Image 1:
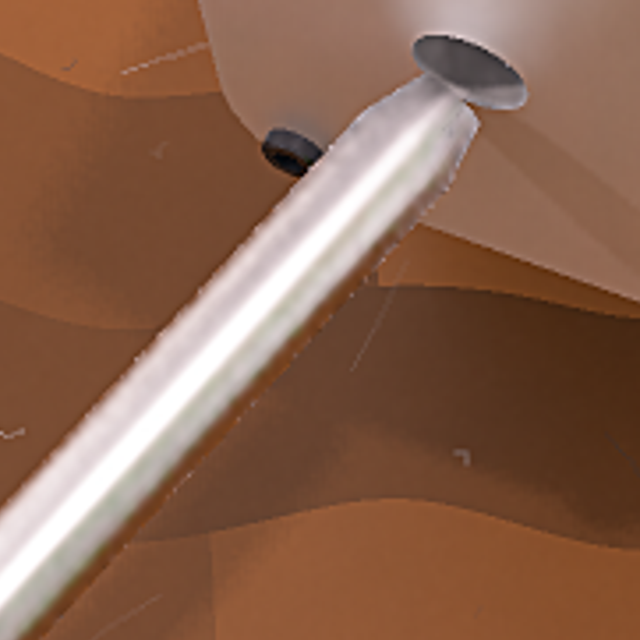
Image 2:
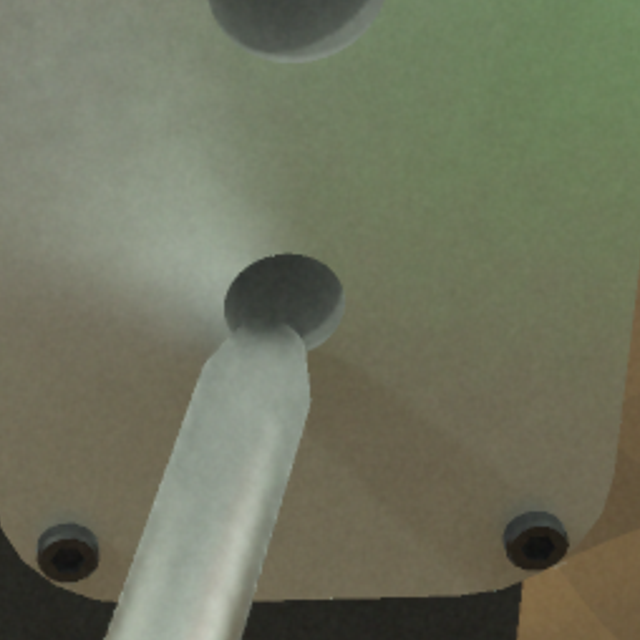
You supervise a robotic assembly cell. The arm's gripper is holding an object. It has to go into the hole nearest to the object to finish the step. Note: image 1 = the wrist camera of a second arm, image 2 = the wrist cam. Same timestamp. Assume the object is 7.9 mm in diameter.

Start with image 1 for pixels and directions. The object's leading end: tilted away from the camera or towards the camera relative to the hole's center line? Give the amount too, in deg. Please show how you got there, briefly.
If it were straight, the object would be seen about 65° from end-on
It's seen about 78° from end-on
Its back end leans 78 - 65 = 13° away from the camera, so its leading end points towards the camera
Final answer: 13 degrees towards
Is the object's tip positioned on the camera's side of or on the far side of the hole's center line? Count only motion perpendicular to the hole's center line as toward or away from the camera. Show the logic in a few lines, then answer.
Image 1: leading end at (450, 100), hole at (469, 72)
Image 2: leading end at (269, 346), hole at (284, 305)
Let g be the gap along the axis, d the offset away from image 1's camera, and s the offset to the right in image 1
s ≈ -0.3 mm
In image 1 it looks 2.2 mm out along the axis: 0.9 g + 0.44 d = 2.2
In image 2 it looks -1.7 mm across the axis (right is positive): -0.48 d + 0.87 s = -1.7
Solving: g = 1.0 mm, d = 3.0 mm
Final answer: far side
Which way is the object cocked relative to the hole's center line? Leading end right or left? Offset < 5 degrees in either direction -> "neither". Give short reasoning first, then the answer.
Leading end at (450, 100)
30 mm back along its center line: (154, 426)
If it were straight, that would be at (264, 477)
The difference has a component of 123.3 px left
At about 15.26 px/mm, that's 123.3 / 15.26 = 8.1 mm
Its back end leans asin(8.1 / 30) = 16° that way, so its leading end points right
Final answer: right
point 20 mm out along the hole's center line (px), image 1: (347, 320)
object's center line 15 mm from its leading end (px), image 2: (221, 492)
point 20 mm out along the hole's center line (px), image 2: (324, 476)
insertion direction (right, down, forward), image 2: [-0.01, -0.44, 0.90]
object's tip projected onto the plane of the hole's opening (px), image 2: (267, 338)
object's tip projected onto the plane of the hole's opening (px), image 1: (456, 87)
